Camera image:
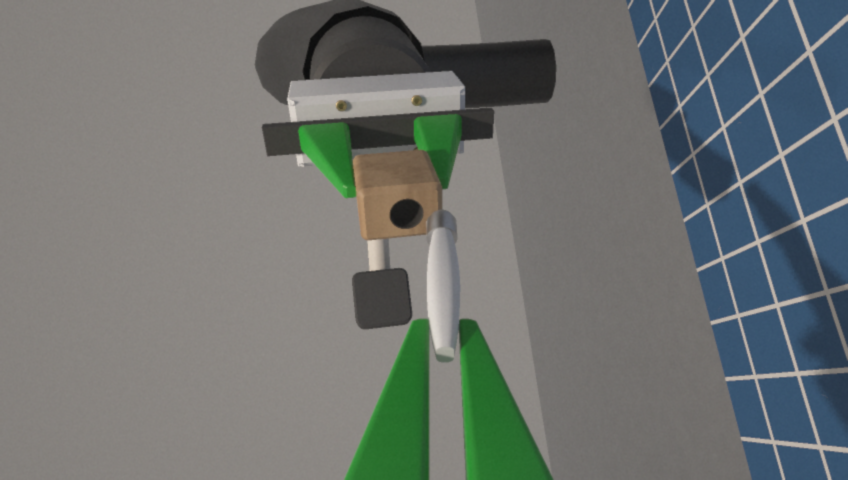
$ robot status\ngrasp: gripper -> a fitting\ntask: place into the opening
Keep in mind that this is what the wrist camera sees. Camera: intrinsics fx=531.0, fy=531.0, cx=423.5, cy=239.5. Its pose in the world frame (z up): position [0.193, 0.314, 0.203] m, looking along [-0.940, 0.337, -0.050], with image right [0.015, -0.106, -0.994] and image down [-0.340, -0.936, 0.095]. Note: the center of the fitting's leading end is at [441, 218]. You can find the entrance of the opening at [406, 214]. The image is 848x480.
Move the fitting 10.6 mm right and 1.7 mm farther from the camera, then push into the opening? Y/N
No. That move goes the wrong way. Swing the fitting's back end 12° right and 10° closer to the camera, pivoting on its leading end. Move the fitting 10.6 mm left and 1.7 mm farther from the camera. Then push it straight in.
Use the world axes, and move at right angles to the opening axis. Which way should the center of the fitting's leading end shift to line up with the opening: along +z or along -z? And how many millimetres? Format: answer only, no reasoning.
+z, 10.0 mm
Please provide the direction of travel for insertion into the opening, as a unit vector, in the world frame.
[-0.62, 0.78, 0.07]
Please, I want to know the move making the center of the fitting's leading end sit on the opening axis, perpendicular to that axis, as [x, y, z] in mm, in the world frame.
[-2.7, -3.0, 10.0]
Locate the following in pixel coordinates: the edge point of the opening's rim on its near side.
[401, 200]
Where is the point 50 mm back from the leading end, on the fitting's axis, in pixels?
[444, 348]
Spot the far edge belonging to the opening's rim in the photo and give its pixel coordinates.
[411, 227]
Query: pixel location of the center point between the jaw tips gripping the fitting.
[444, 323]
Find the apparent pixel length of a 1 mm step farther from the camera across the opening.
2.5
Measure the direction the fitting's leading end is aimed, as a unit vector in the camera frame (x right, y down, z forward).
[0.01, -0.69, 0.72]
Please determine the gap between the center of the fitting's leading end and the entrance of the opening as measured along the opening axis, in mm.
12.7 mm
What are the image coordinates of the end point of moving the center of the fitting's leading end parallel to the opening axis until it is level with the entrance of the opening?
[434, 200]
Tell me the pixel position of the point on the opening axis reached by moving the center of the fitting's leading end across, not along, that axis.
[411, 232]
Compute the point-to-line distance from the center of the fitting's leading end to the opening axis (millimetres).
10.7 mm
